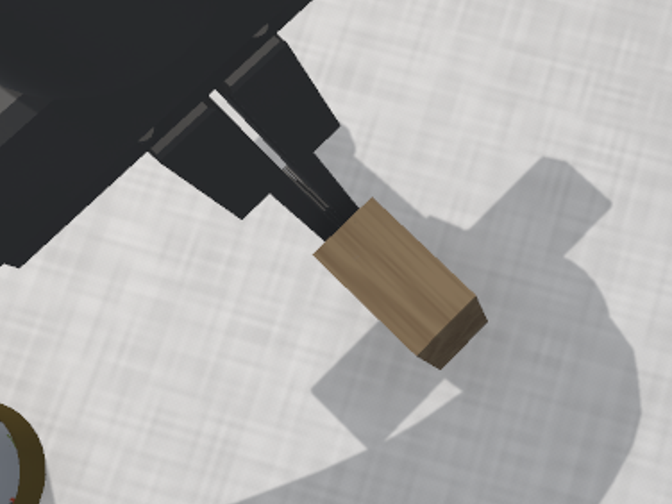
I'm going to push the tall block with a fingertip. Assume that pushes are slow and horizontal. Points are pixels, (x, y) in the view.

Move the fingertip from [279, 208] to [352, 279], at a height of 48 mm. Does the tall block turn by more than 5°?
Yes
